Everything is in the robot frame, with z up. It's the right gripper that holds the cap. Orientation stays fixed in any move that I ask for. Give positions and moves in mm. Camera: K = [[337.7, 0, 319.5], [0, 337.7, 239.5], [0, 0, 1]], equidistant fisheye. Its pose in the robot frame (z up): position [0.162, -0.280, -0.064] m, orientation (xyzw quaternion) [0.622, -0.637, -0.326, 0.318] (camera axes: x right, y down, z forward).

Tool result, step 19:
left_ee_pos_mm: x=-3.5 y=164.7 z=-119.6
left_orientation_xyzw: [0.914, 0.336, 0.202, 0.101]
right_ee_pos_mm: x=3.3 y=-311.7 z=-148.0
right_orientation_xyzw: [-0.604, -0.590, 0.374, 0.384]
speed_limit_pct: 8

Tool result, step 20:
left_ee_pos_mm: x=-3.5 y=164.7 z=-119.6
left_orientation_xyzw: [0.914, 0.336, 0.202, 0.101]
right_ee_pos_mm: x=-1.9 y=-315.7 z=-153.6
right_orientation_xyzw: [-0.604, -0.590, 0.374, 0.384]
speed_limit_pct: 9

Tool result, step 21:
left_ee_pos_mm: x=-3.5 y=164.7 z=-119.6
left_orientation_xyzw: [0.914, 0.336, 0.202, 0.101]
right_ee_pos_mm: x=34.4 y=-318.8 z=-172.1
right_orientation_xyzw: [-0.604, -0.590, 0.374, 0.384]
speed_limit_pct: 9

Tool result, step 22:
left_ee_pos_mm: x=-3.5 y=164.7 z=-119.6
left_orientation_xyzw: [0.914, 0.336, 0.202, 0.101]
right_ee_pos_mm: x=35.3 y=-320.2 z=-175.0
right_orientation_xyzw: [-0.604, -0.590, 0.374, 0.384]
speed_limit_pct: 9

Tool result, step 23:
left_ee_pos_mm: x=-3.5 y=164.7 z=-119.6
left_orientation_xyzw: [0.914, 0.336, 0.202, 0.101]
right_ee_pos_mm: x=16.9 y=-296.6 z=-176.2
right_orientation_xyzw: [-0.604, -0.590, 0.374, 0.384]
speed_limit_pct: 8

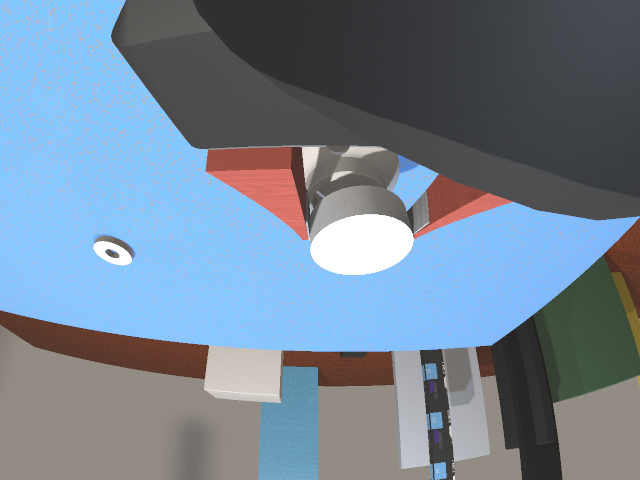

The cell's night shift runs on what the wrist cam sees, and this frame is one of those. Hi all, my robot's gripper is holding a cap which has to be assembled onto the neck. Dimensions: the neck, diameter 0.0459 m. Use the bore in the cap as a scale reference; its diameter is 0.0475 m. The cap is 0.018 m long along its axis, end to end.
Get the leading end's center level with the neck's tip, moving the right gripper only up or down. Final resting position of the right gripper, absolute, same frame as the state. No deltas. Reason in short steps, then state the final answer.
Now at x=16.9 y=-296.6 z=-176.2
Move by x=0.0 y=0.0 z=-11.4
x: 16.9 + 0.0 = 16.9
y: -296.6 + 0.0 = -296.6
z: -176.2 - 11.4 = -187.6
Final answer: x=16.9 y=-296.6 z=-187.6

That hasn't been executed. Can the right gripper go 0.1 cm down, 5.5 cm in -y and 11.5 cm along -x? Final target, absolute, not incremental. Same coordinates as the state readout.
x=-98.1 y=-351.6 z=-177.2
